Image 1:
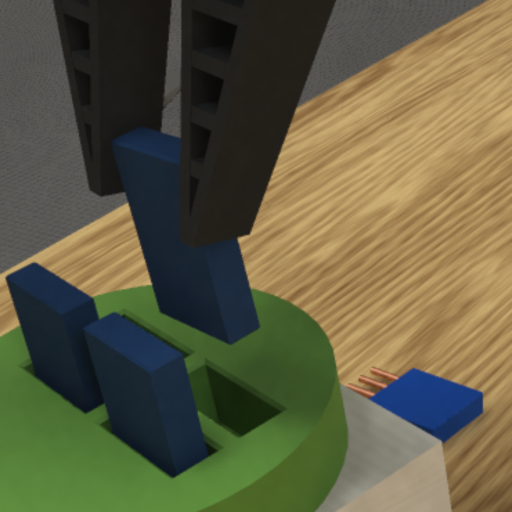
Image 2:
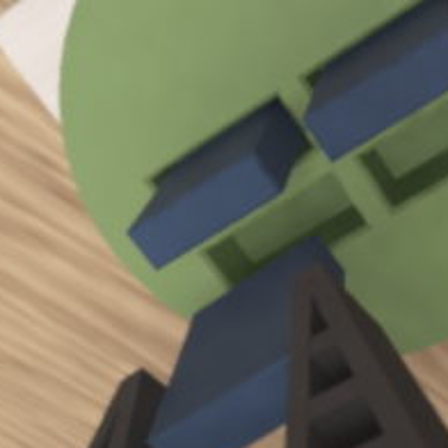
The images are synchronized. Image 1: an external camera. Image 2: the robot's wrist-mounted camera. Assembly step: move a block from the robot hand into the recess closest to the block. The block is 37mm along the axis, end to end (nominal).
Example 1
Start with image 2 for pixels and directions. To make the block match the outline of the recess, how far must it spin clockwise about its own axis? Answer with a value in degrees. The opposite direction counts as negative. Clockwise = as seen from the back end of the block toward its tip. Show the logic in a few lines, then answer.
Across its tip, its midline runs from (256, 275) to (280, 306)
Matched to the recess, that would run from (257, 275) to (280, 306)
So it's rolled about 1° counterclockwise
So: 1
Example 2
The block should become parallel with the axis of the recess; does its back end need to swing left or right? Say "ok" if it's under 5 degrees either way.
ok
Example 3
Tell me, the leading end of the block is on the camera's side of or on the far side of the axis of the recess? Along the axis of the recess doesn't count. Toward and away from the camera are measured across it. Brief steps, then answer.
Image 2: tip at (268, 290), recess at (284, 239)
Image 1: tip at (209, 322), recess at (220, 396)
Let g be the gap along the axis, d the offset away from image 2's camera, and s the offset to the right in image 2
s ≈ 0.3 mm
In image 2 it looks 8.0 mm out along the axis: 0.41 g + 0.91 d = 8.0
In image 1 it looks 14.0 mm out along the axis: 0.83 g - 0.23 d + 0.51 s = 14.0
Solving: g = 17.0 mm, d = 1.1 mm
So: Far side
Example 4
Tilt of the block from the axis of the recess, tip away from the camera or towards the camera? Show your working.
If it were straight, the block would be seen about 27° from end-on
It's seen about 24° from end-on
Its back end leans 27 - 24 = 3° towards the camera, so its tip points away from the camera
So: Away
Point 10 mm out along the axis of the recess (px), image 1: (210, 353)
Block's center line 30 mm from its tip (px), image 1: (169, 176)
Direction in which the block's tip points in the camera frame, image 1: [0.20, 0.87, 0.46]
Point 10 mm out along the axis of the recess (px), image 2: (275, 264)
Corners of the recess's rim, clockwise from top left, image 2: (203, 252), (332, 174), (367, 225), (239, 299)
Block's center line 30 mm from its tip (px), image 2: (247, 391)
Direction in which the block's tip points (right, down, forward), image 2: [0.06, -0.38, 0.92]
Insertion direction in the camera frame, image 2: [0.12, -0.41, 0.90]
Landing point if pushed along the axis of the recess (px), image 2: (283, 245)
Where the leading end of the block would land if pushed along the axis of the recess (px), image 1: (226, 395)
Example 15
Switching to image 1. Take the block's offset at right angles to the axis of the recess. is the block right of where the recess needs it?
yes
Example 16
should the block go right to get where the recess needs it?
no
